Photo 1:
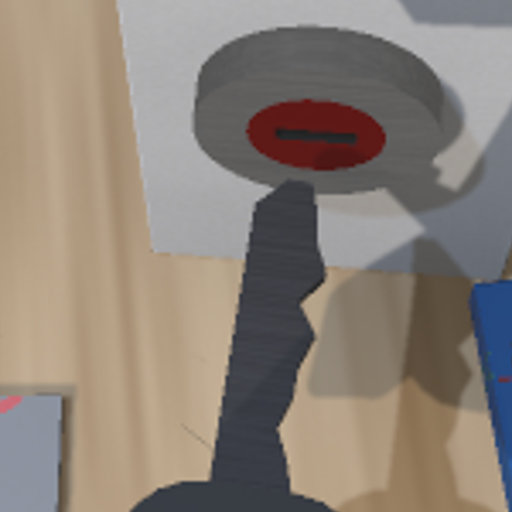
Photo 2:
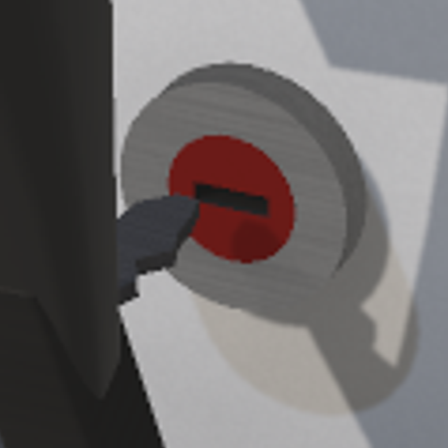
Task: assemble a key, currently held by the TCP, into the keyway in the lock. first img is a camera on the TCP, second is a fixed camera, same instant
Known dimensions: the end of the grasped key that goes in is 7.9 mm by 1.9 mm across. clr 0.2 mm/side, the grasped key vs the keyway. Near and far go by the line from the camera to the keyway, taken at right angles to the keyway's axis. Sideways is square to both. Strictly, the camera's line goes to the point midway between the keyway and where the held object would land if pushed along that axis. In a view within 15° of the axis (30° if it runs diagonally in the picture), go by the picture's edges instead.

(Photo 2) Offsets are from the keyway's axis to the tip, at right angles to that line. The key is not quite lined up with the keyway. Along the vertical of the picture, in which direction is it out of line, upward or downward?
Upward
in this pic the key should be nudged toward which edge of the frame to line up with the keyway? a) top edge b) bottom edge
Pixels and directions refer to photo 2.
b
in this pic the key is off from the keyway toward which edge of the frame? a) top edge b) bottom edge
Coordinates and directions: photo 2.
a
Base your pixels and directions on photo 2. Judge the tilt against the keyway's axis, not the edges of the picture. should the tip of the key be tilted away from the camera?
yes
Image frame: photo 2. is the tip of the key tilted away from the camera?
no
